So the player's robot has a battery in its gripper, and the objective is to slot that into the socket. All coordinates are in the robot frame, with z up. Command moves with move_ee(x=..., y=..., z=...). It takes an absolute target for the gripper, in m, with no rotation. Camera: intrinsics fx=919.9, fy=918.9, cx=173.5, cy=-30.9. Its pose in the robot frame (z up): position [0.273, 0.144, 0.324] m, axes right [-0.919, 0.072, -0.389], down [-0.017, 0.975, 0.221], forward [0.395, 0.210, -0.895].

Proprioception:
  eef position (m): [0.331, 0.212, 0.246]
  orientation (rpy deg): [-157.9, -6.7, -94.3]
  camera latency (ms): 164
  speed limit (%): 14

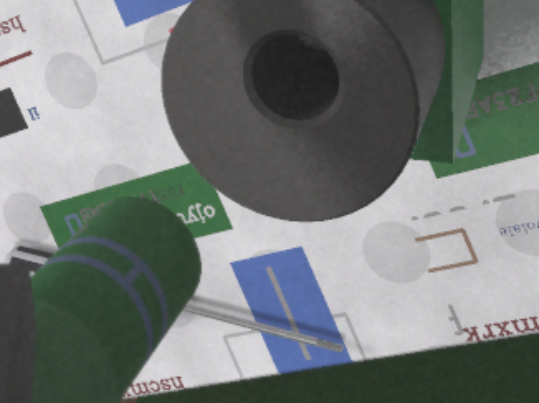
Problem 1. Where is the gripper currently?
[0.331, 0.212, 0.246]
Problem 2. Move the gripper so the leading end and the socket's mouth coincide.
move_ee(x=0.331, y=0.213, z=0.167)
